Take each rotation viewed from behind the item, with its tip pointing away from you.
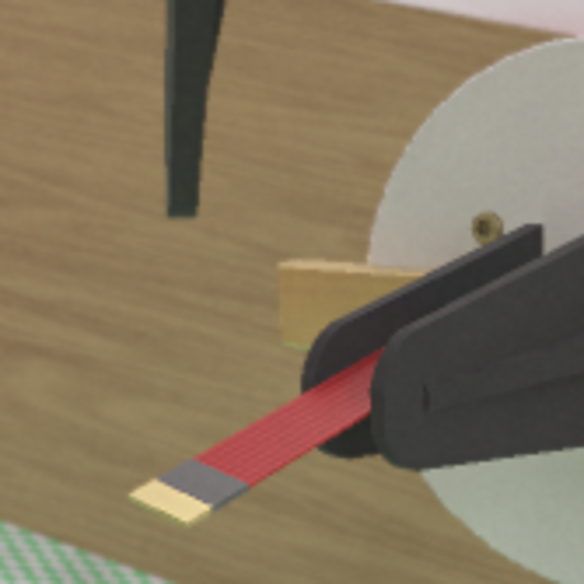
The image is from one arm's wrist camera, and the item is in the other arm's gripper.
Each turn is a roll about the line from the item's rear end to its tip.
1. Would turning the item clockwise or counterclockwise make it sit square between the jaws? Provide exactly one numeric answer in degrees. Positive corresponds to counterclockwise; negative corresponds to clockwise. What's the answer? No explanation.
-12

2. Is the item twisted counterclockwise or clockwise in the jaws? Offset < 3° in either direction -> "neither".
Counterclockwise

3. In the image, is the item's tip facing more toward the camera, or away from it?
Toward
